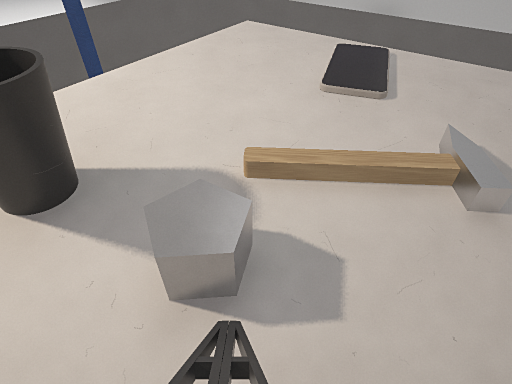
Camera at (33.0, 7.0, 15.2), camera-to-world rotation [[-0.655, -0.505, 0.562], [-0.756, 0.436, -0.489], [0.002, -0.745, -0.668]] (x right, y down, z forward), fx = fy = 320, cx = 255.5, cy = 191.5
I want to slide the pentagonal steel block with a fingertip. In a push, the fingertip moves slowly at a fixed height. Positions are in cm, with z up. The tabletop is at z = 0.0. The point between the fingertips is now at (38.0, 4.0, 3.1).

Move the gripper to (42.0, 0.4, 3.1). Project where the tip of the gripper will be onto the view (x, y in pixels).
(238, 224)

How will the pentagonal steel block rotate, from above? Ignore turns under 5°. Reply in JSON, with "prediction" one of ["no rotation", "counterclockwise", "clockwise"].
{"prediction": "counterclockwise"}

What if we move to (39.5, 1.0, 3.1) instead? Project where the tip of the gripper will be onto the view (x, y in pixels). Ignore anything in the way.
(261, 260)

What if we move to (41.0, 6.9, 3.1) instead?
(123, 318)

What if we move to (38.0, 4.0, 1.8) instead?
(230, 340)
